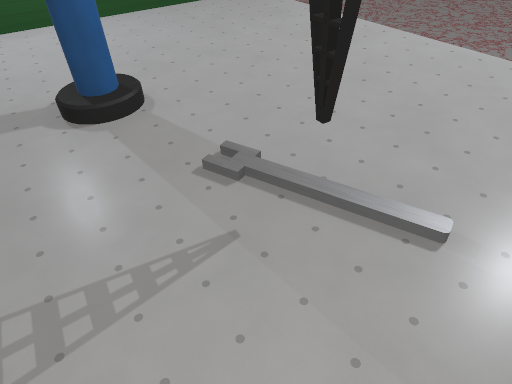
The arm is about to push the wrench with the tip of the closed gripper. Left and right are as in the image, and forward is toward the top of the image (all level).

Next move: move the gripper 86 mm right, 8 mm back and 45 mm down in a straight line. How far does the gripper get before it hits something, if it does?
All the way
